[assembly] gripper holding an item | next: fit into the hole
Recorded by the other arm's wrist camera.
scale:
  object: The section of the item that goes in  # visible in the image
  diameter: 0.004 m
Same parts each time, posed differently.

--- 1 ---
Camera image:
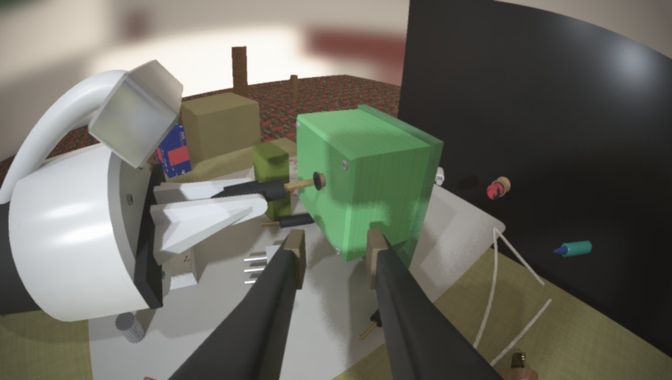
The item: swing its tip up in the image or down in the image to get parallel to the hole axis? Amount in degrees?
down, 0.2 deg
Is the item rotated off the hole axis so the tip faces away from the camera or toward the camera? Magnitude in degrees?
away, 0.4 deg
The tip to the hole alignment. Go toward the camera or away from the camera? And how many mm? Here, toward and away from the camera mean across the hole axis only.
toward, 0.1 mm
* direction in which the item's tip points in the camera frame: [0.88, -0.20, 0.42]

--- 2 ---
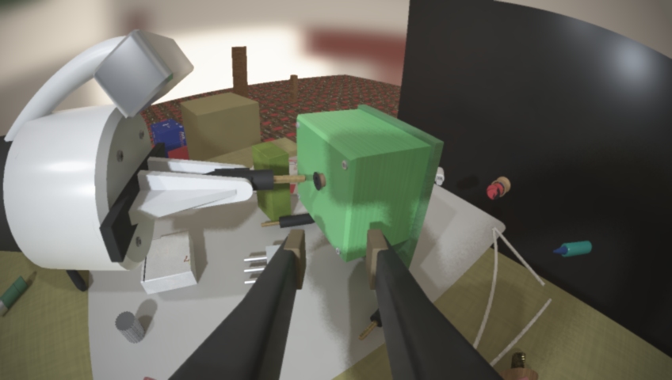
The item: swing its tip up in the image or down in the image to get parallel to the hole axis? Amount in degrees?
up, 9.4 deg
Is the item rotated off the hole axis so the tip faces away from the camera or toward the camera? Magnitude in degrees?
toward, 2.5 deg
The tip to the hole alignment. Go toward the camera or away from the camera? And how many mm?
away, 1.1 mm
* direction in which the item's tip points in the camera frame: [0.92, -0.04, 0.38]

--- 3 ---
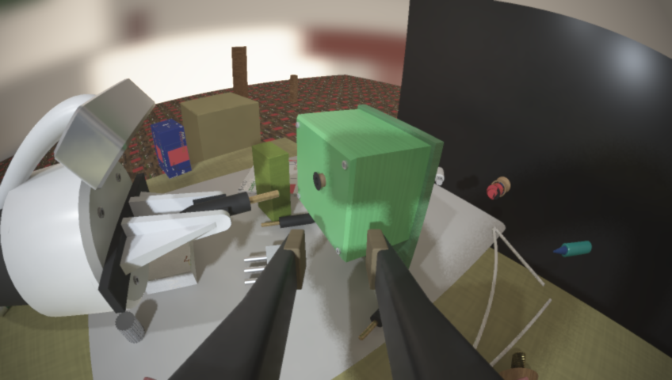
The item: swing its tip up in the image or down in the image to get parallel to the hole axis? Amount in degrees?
down, 2.0 deg
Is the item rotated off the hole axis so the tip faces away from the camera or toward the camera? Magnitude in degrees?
away, 3.3 deg
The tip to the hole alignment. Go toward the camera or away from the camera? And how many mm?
toward, 9.1 mm
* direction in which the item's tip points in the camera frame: [0.86, -0.23, 0.46]

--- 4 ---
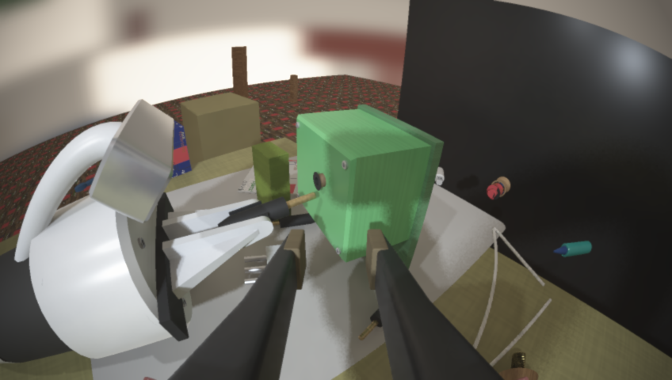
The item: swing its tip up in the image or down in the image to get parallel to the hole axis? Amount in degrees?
down, 7.3 deg
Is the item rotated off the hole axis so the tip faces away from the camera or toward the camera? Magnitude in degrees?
toward, 1.9 deg
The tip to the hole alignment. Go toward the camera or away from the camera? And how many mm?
toward, 3.0 mm
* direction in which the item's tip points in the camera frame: [0.87, -0.33, 0.38]

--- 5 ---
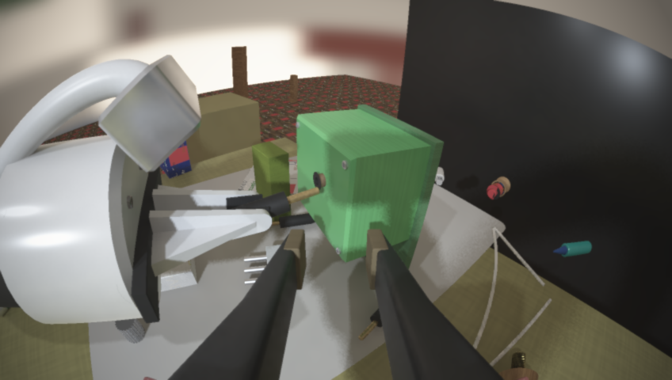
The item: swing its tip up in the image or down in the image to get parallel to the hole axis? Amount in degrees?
down, 6.3 deg
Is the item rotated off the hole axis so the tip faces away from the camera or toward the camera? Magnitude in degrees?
toward, 5.7 deg
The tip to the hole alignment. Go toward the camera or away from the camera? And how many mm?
away, 7.9 mm
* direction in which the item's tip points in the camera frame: [0.90, -0.31, 0.32]

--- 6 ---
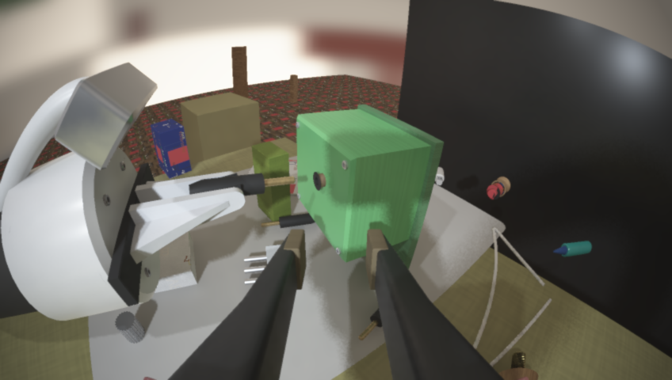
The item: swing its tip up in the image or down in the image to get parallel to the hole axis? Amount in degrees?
up, 4.8 deg
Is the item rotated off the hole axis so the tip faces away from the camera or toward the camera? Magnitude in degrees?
away, 4.4 deg
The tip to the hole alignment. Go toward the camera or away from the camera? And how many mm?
toward, 1.4 mm
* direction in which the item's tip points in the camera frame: [0.87, -0.12, 0.49]
